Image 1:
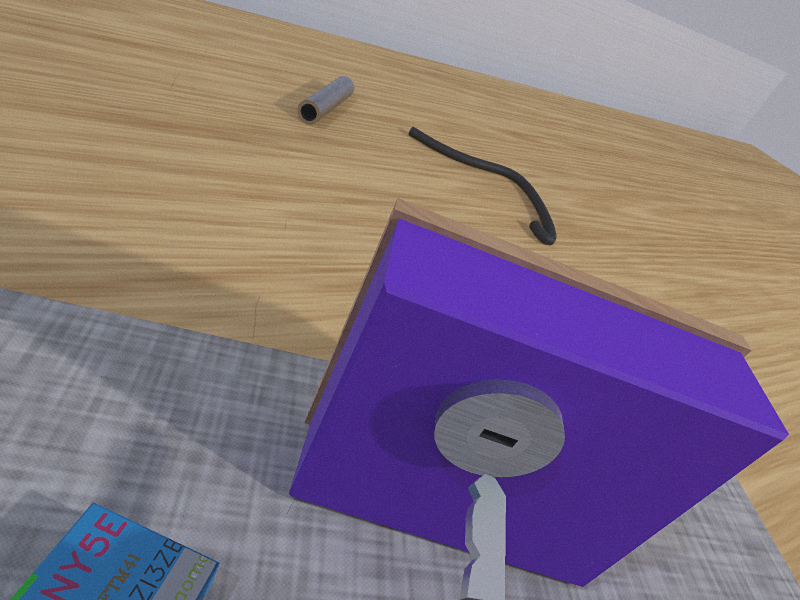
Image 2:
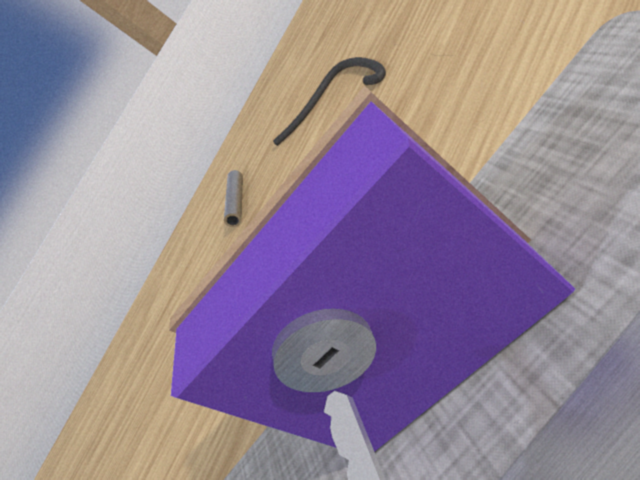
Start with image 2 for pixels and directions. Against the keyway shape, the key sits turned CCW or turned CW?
CW
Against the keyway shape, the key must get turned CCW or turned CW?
CCW
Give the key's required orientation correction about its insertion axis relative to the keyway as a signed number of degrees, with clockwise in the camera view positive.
-7.7°
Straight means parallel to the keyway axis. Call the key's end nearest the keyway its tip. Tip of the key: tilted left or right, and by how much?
Left by 4.5°
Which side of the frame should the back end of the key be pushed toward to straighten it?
Left
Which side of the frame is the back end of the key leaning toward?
Right
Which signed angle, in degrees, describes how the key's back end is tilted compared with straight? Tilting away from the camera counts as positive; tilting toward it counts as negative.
+5.7°
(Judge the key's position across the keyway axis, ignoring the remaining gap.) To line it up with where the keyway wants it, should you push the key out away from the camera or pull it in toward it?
Pull in
